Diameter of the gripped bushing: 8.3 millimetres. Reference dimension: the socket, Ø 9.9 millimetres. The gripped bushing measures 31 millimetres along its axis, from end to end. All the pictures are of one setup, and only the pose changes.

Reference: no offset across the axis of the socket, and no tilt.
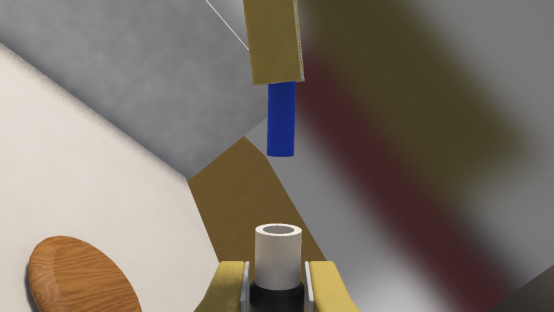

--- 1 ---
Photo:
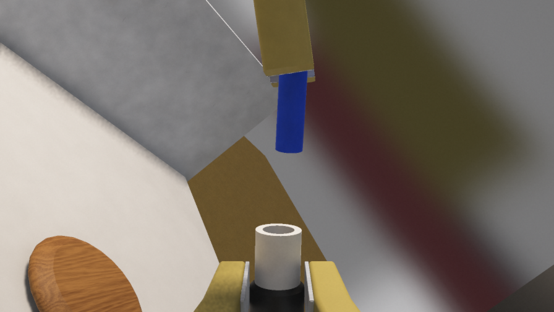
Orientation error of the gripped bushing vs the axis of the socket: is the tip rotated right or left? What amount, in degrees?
Left, 2°

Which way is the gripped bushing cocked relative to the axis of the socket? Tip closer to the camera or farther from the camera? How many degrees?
Farther, 9°

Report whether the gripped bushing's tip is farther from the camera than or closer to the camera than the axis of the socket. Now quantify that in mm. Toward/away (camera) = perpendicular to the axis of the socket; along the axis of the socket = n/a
Closer, 0.9 mm
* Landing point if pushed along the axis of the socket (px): (286, 230)

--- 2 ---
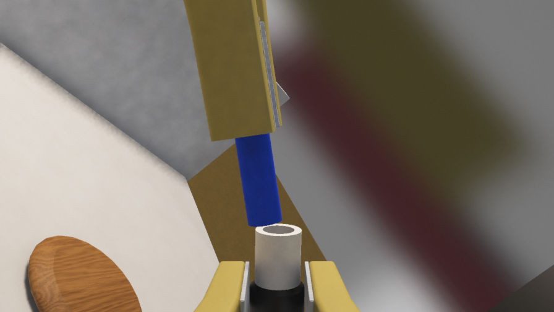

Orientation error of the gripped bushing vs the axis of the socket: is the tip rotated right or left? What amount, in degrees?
Right, 10°

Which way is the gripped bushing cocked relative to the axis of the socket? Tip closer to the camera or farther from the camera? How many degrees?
0°

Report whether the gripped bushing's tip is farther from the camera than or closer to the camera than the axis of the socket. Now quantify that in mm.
Closer, 34.8 mm
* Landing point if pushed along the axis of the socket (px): (264, 267)

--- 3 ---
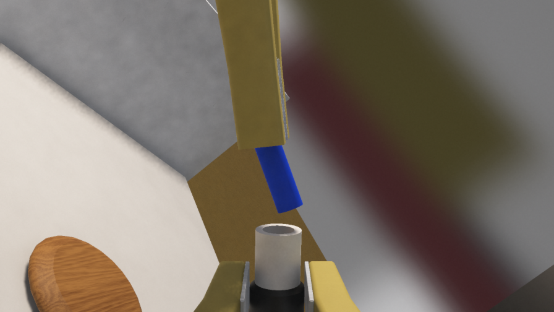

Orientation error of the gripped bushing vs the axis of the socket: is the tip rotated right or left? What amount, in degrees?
Right, 21°

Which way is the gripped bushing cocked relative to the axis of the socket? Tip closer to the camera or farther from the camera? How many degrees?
Closer, 5°

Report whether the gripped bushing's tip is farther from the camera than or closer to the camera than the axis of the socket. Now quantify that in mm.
Farther, 1.4 mm
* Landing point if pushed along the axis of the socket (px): (289, 228)

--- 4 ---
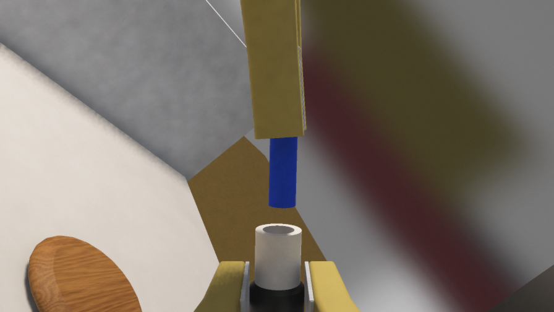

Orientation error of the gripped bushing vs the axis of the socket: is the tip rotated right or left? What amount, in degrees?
0°

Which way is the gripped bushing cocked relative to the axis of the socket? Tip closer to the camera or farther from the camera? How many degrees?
0°

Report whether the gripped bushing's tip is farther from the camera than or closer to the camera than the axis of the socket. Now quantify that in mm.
Closer, 2.1 mm
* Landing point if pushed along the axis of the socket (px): (281, 231)

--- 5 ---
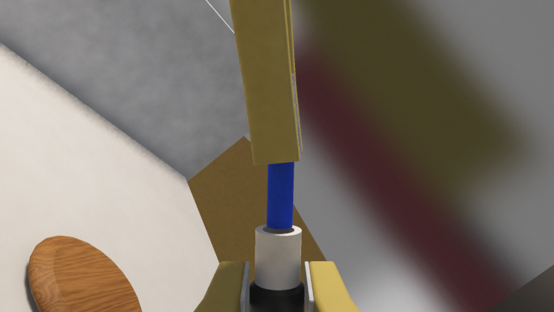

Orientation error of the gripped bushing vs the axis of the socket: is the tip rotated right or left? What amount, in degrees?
0°

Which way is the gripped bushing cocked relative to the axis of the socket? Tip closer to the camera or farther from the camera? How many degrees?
0°

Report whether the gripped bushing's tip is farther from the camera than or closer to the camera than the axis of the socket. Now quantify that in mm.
Farther, 4.1 mm
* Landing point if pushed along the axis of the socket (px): (279, 226)

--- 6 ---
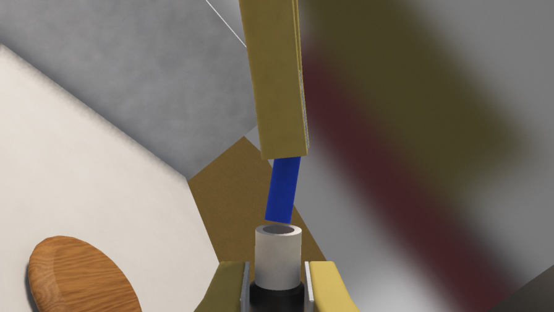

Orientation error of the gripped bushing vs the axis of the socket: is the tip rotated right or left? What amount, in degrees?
Left, 8°

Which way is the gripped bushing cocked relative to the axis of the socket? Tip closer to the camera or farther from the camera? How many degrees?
Closer, 11°

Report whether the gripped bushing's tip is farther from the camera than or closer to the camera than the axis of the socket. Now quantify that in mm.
Farther, 2.2 mm
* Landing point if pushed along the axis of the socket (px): (277, 227)
